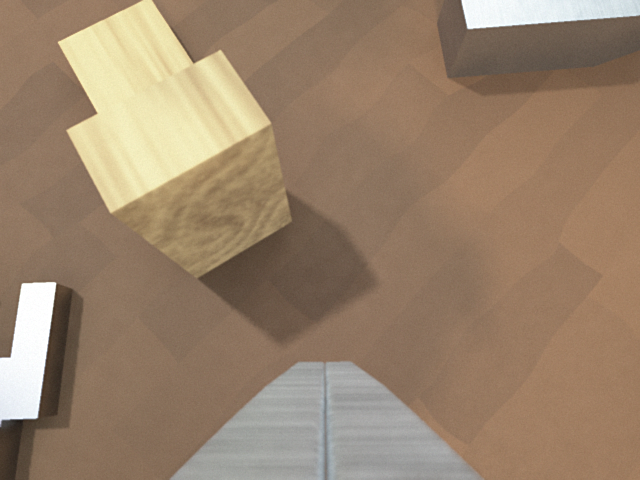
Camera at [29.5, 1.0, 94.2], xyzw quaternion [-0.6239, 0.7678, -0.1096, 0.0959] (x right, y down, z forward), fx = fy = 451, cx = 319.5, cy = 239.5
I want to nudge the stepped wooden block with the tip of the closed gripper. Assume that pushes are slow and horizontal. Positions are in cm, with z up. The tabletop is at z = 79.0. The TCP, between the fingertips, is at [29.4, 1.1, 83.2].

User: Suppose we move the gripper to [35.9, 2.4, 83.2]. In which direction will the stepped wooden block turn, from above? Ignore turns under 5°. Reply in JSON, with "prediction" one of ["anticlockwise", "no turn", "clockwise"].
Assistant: {"prediction": "anticlockwise"}
